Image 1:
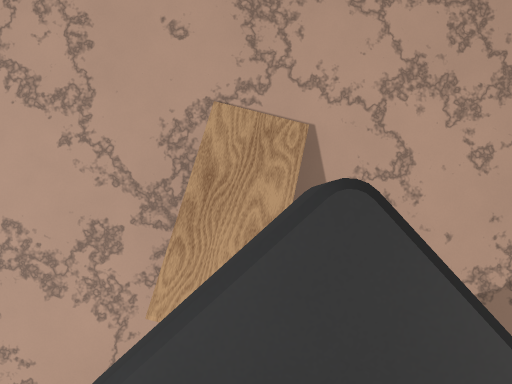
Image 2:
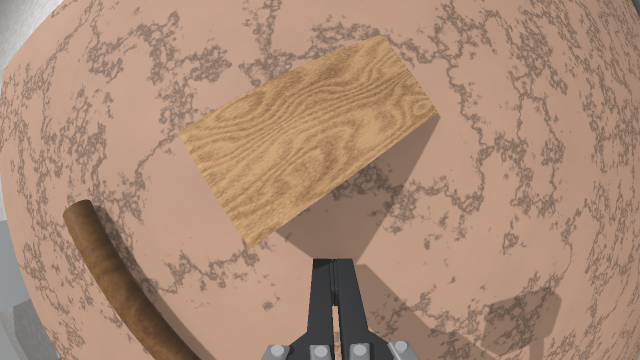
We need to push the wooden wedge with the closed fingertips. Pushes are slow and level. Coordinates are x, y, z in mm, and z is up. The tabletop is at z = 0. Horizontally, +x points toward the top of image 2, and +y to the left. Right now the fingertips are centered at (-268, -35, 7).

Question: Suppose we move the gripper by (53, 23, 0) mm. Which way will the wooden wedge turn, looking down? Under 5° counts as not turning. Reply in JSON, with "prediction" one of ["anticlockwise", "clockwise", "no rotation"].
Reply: {"prediction": "clockwise"}

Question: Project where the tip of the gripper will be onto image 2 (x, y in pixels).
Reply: (287, 164)

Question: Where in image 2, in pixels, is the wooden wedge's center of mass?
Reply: (300, 137)
